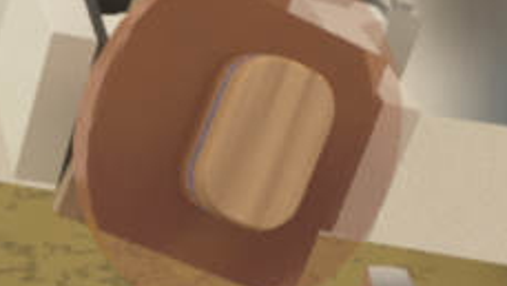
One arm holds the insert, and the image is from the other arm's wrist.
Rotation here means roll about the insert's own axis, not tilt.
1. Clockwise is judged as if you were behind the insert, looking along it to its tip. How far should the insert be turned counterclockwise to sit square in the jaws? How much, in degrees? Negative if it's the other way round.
-11
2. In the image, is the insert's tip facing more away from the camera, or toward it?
toward
